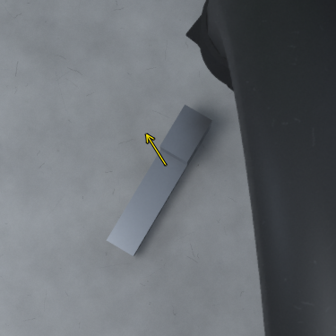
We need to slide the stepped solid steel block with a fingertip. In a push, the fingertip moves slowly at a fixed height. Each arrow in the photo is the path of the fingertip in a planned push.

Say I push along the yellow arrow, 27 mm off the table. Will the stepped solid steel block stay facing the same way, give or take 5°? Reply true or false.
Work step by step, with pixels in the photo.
The push goes from (165, 164) to (146, 134).
In the photo, it goes mostly up.
The center of mass is at (167, 169).
The push's line passes through the center of mass.
Pushing up, through the center of mass, slides it with almost no turn.
Answer: true
